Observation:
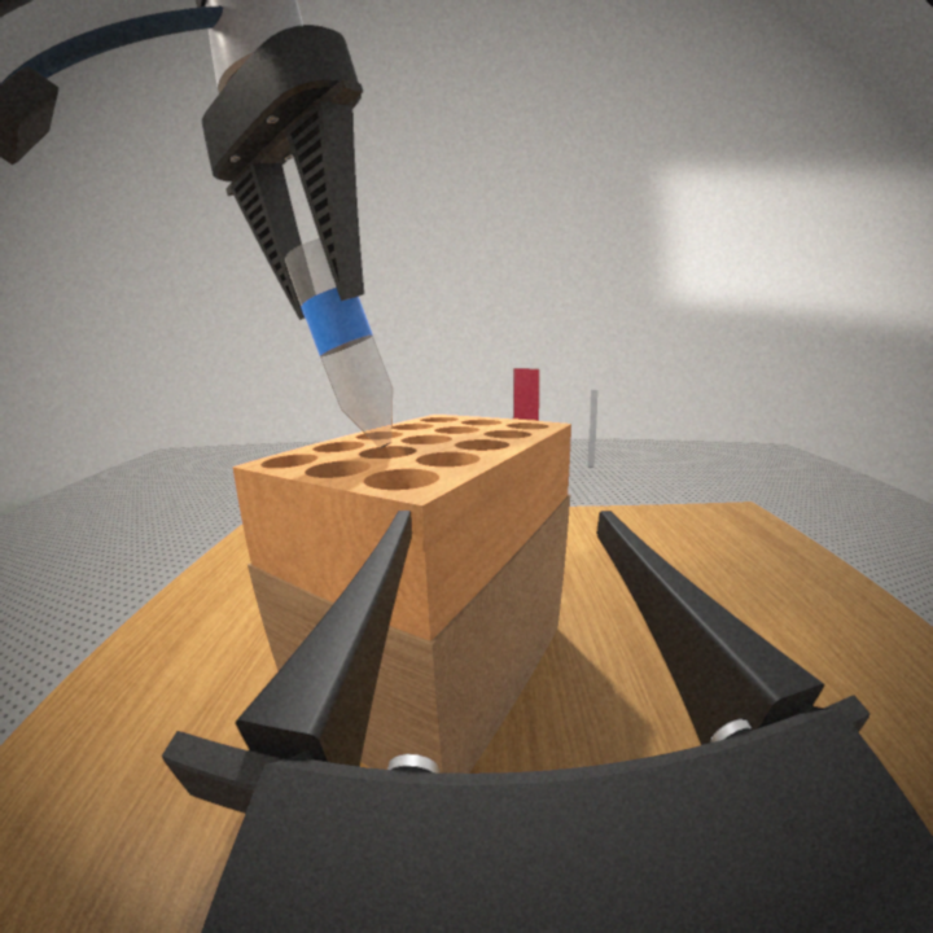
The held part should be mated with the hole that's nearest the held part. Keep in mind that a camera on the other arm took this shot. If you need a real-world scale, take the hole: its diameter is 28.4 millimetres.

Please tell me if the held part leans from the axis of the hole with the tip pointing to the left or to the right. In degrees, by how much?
18.8 deg right
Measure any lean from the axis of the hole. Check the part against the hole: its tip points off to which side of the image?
Right
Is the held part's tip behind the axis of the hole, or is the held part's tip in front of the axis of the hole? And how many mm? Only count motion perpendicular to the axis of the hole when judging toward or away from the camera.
Can't tell exactly from this view: probably between 12.0 mm in front and 1.0 mm behind. I'd look again from closer, or from another side.
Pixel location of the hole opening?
(387, 451)
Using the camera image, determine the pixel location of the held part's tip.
(385, 445)
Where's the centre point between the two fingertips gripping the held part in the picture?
(330, 307)
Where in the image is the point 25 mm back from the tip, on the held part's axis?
(365, 396)
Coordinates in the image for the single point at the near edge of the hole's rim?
(388, 458)
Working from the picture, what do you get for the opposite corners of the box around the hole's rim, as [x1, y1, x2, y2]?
[358, 445, 417, 459]
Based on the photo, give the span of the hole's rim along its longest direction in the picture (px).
59
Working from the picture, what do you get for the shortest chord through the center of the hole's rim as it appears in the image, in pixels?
13
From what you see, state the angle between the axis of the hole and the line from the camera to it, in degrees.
77.7
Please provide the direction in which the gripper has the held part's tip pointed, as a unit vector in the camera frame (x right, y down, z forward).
[0.33, 0.90, 0.29]
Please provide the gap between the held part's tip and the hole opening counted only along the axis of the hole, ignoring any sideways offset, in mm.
3.5
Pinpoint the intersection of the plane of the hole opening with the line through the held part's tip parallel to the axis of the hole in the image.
(386, 452)
